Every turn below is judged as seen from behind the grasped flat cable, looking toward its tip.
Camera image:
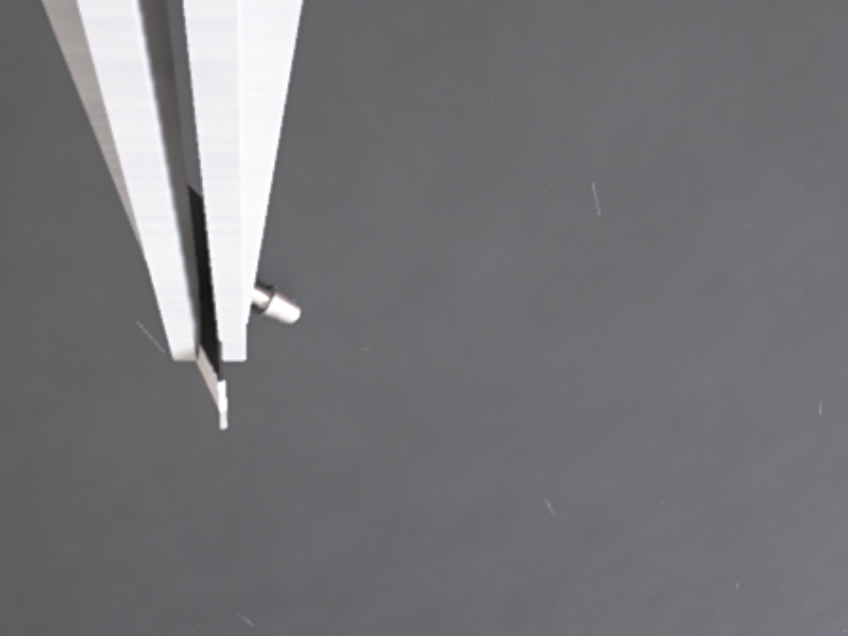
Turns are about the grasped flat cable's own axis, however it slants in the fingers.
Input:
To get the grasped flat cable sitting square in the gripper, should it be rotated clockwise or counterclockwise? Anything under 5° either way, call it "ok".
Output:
clockwise
